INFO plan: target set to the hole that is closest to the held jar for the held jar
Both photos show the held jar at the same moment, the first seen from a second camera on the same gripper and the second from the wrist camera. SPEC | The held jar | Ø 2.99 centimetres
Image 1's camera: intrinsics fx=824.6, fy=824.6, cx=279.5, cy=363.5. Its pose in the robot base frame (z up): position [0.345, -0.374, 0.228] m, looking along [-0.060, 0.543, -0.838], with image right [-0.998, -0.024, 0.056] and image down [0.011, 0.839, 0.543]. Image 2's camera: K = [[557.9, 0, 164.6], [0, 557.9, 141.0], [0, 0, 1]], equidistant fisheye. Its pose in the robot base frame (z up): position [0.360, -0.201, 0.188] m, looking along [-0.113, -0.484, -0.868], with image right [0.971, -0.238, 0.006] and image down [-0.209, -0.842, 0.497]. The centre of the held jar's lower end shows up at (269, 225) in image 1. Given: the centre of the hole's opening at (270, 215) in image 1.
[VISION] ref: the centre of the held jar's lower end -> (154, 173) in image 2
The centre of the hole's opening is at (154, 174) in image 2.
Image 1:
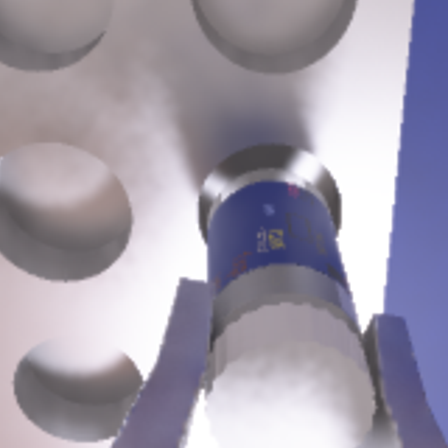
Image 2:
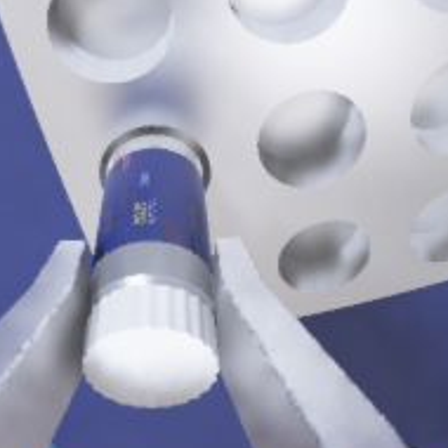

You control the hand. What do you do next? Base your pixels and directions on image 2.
It's lined up and straight, so guide it straight in.
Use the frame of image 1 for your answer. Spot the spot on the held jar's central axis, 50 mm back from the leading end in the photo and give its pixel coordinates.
(281, 331)
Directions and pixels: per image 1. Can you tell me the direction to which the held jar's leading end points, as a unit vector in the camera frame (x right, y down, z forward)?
[-0.06, -0.55, 0.83]
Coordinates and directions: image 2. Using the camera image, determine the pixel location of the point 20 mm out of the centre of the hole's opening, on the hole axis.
(154, 212)
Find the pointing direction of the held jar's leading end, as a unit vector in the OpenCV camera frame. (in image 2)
[0.00, -0.49, 0.87]
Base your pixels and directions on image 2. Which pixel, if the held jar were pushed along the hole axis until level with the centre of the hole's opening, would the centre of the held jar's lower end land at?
(154, 170)
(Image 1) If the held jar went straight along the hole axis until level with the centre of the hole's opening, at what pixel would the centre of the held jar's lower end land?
(269, 222)
